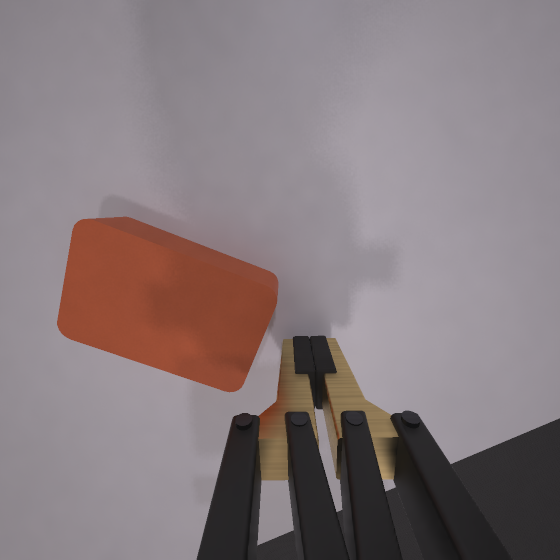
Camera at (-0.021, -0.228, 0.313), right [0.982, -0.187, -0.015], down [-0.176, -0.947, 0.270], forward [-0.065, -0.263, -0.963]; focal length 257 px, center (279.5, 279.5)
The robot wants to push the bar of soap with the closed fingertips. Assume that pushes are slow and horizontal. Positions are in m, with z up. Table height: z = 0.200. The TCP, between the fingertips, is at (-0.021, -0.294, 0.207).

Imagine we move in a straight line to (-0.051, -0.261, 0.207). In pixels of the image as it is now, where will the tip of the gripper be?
(232, 299)

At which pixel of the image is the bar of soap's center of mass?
(176, 303)

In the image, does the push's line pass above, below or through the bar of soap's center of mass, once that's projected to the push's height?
Above it

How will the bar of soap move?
It slides, and turns counterclockwise by about 15° (seen from above).
